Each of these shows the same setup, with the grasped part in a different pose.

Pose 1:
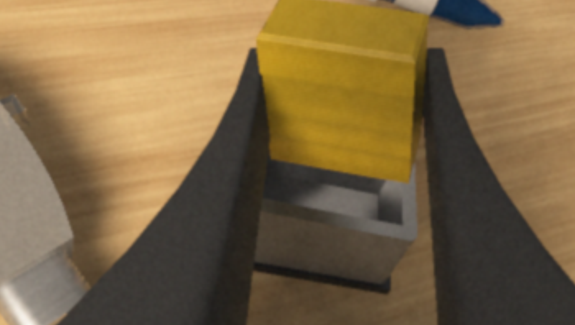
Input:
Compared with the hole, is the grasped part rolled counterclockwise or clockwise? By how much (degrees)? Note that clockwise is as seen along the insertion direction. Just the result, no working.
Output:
clockwise, 13°
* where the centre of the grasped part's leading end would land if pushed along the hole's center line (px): (329, 185)
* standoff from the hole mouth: 12 mm

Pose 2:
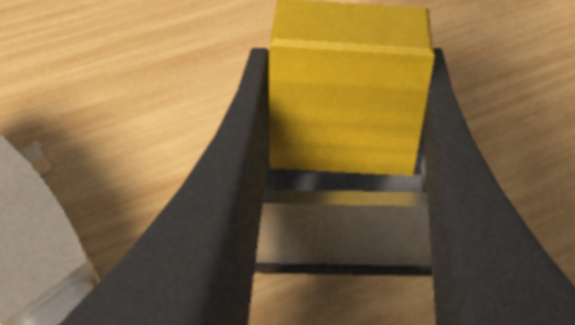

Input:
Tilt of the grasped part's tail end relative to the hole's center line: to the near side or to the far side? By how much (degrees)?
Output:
0°

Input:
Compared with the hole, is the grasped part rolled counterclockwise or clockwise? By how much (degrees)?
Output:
counterclockwise, 1°

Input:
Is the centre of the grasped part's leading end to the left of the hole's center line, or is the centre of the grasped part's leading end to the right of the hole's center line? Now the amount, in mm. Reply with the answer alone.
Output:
0 mm
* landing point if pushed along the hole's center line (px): (342, 153)
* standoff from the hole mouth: 1 mm

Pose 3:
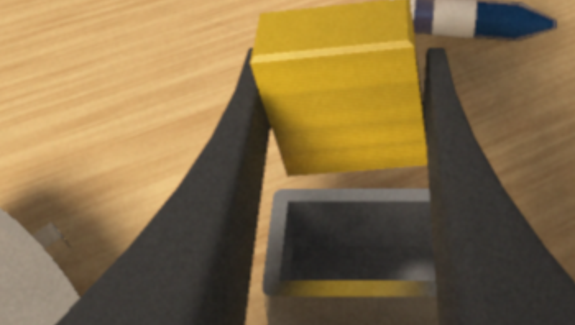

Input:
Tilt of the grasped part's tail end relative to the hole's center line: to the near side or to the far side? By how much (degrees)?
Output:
0°

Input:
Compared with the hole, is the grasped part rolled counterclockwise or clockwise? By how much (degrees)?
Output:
0°

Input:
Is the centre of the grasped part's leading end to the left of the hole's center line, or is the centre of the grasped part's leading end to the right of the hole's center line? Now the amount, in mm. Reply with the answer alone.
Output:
left, 1 mm
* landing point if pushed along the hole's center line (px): (358, 190)
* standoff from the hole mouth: 12 mm

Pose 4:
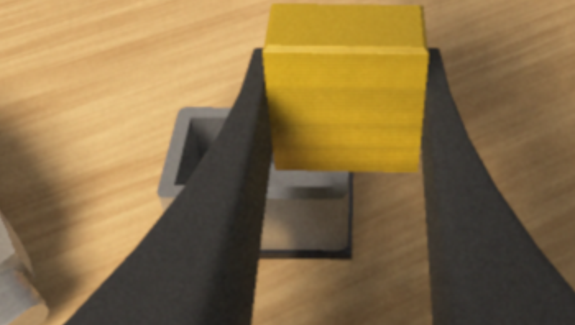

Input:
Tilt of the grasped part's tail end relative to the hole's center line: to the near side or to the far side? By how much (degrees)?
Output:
far side, 3°

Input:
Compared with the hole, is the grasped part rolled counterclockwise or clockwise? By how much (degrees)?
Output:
0°

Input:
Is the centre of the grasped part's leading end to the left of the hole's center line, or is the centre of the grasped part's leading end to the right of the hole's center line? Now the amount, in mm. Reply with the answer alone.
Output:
right, 16 mm
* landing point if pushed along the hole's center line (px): (347, 177)
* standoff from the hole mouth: 9 mm

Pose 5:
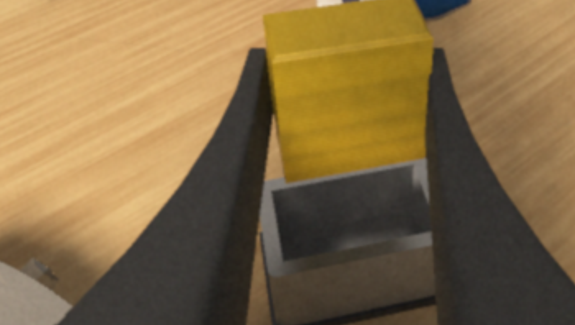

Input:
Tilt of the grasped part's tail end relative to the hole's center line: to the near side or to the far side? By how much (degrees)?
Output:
0°

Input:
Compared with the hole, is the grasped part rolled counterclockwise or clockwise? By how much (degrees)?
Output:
0°

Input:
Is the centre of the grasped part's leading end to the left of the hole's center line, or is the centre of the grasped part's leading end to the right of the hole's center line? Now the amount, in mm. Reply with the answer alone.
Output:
0 mm
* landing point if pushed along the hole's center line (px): (350, 205)
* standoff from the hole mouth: 16 mm

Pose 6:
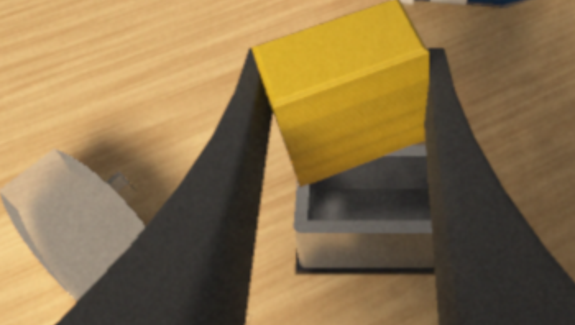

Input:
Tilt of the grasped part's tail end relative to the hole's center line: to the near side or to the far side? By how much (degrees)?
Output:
near side, 5°

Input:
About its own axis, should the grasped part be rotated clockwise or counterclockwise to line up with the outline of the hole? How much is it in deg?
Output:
clockwise, 21°

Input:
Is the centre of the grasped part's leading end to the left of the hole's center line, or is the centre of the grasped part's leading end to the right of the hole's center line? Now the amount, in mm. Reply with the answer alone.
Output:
left, 4 mm
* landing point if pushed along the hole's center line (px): (356, 221)
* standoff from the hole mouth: 32 mm

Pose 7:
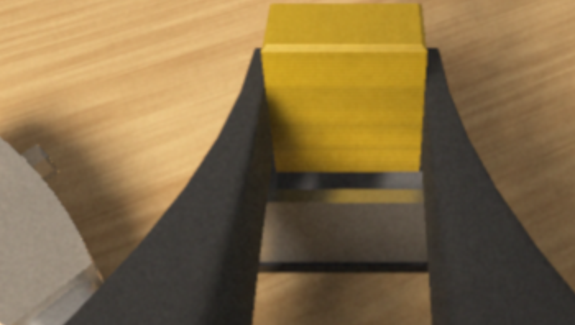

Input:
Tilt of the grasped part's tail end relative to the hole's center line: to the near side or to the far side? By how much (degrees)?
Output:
0°

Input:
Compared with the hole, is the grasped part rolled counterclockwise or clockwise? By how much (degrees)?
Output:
0°

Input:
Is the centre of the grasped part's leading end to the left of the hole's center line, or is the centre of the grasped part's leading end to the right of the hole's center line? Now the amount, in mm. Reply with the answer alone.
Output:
0 mm
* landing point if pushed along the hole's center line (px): (348, 152)
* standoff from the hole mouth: 1 mm
